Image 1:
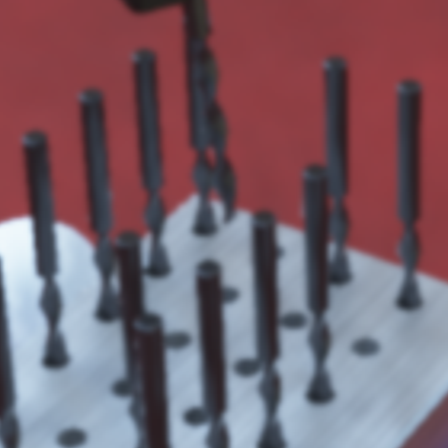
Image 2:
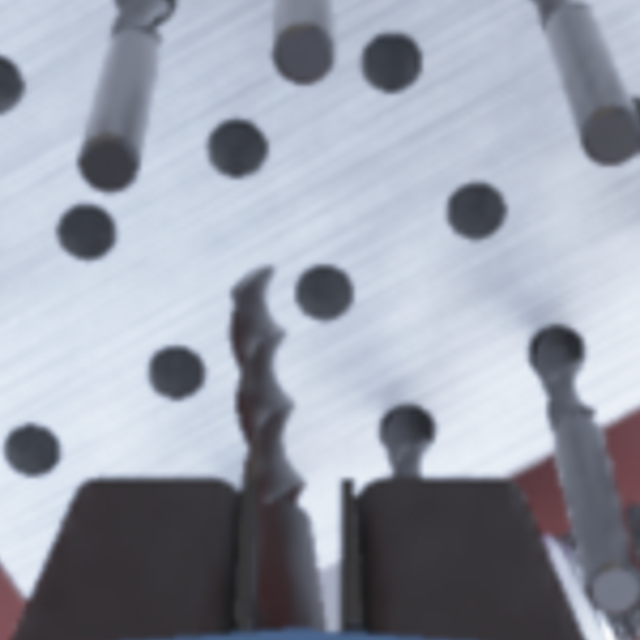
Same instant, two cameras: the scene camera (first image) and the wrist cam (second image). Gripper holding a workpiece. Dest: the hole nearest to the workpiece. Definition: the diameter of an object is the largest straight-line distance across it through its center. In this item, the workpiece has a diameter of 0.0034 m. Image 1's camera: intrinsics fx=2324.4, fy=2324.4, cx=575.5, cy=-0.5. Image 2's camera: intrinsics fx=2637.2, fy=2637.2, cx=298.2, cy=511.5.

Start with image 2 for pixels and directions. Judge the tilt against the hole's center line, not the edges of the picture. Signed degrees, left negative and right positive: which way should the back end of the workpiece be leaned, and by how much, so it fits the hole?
-4°
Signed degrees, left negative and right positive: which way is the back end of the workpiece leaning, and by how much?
+4°
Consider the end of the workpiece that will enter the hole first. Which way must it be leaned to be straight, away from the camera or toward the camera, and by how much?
Away from the camera, 6°
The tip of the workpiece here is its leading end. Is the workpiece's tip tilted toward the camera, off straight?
Yes.
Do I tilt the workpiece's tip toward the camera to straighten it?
No.
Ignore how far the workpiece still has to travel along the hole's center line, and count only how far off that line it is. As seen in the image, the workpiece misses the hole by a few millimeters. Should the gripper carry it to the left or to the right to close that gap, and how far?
To the left, 1.5 mm
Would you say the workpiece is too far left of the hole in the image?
No
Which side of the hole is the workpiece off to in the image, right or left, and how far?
Right, 1.5 mm
